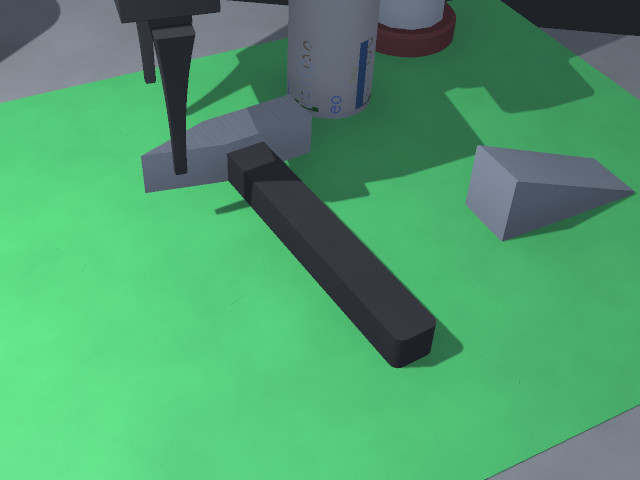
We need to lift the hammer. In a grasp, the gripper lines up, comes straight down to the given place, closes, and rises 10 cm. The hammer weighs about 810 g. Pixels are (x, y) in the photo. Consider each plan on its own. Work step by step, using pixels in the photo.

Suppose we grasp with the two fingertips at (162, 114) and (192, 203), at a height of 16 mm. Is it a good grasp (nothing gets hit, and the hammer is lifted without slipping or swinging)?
Way in: clear.
The fingers overlap it by 16 mm from their tips.
Width at the pads: 17 mm
Once gripped, the pads press on it about 15° from head-on.
Weight: about 810 g
Center of mass: (247, 151), 48 mm horizontally from the middle of where it's gripped
That's more twist than the pads can resist.
Answer: No

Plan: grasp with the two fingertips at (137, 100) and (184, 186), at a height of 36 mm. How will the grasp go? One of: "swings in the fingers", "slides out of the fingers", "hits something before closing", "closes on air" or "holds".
Way in: clear.
Between the pads: nothing. They close 5 mm short of it.
Answer: closes on air
